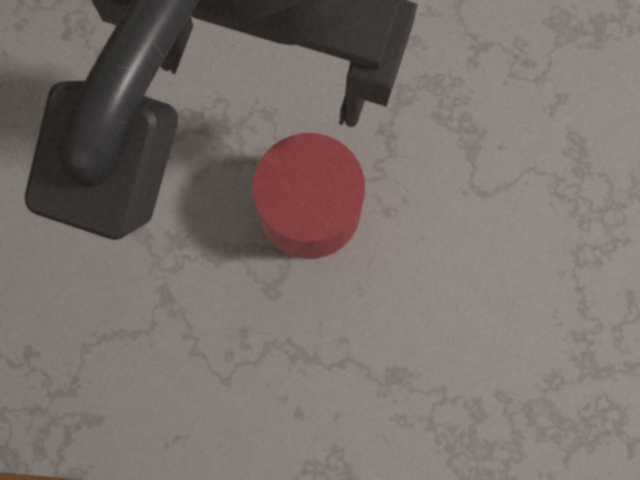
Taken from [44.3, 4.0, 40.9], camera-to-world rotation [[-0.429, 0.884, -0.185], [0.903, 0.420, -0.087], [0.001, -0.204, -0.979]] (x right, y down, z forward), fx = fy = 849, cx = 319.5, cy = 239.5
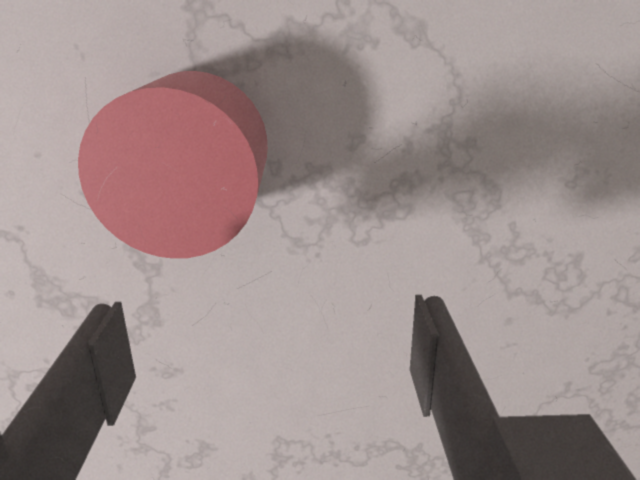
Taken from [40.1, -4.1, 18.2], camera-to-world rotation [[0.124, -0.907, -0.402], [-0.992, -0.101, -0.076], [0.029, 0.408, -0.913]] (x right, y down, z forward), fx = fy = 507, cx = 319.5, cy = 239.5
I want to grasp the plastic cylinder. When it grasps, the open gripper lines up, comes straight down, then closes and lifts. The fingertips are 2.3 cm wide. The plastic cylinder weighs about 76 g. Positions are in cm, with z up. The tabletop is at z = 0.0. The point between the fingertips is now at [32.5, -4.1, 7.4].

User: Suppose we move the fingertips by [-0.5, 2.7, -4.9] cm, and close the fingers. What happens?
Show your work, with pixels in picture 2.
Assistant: Open fingertips: [95, 261] and [306, 256]
Their height above the table: 2.5 cm
Way in: clear.
The fingers overlap it by 1.7 cm from their tips.
They only catch its edge, so the first finger pushes it aside.
Answer: A finger catches its edge, and pushes it aside.

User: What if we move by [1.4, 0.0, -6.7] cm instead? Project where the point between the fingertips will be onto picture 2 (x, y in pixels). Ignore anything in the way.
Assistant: [285, 198]

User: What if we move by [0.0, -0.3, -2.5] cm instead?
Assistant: [284, 288]

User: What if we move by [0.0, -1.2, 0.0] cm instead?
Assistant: [319, 340]

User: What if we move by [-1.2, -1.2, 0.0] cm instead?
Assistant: [313, 376]

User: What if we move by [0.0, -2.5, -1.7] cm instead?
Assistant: [362, 309]

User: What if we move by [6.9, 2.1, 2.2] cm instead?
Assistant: [170, 41]

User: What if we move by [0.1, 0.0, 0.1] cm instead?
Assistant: [271, 335]
